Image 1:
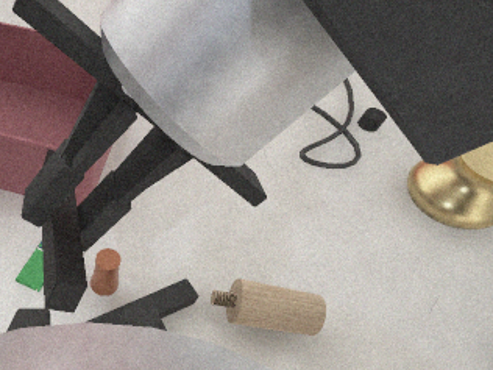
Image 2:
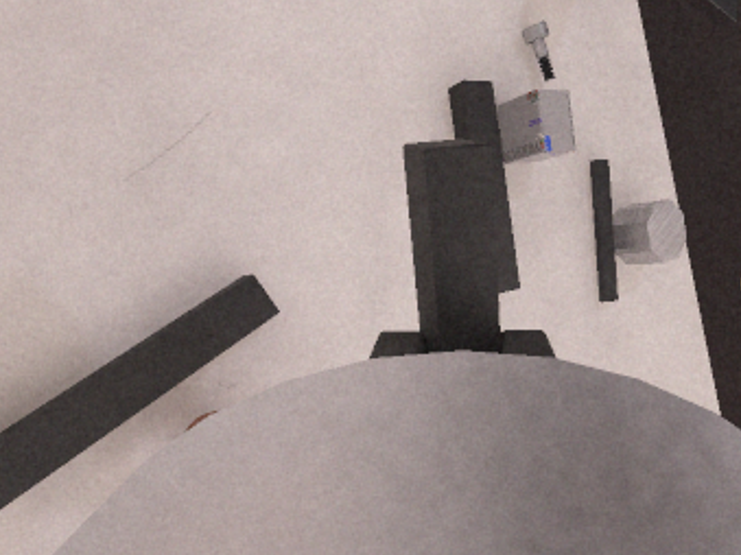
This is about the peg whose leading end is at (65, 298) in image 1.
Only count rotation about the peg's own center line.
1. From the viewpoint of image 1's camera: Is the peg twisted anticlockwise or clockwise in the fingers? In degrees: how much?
Anticlockwise, 18°

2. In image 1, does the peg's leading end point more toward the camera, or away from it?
Toward

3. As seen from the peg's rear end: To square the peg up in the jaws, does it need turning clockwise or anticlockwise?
Anticlockwise

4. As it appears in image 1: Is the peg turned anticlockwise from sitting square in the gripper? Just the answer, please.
Yes
